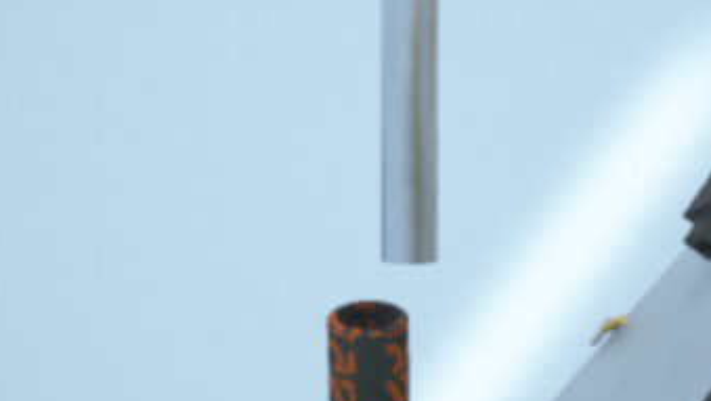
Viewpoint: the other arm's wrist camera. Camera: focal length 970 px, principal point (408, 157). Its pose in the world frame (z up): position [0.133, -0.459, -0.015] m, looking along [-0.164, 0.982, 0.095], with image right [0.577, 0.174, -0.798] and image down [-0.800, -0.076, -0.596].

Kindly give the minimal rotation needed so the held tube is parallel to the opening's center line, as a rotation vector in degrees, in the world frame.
[8, 2, -11]
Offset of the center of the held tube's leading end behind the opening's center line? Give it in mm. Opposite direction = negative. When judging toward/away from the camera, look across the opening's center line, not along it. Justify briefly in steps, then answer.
Leading end at (409, 260), opening at (367, 315)
Gap along the axis ≈ 8.8 mm
Pushed straight in, it lands at (410, 321)
Its miss has a component of 6.1 px toward the viewer
Scale that way ≈ 3.11 px/mm
Offset = 6.1 / 3.11 = 2.0 mm
=> -2.0
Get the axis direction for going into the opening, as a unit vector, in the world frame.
[-0.81, 0.19, -0.55]
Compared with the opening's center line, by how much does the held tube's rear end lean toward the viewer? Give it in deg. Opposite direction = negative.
-13
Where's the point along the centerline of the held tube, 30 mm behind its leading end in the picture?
(409, 34)
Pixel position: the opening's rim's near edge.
(367, 329)
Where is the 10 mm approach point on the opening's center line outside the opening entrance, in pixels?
(366, 247)
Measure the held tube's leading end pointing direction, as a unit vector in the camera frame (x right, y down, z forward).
[0.00, 1.00, 0.04]
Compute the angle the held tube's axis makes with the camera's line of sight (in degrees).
82 degrees
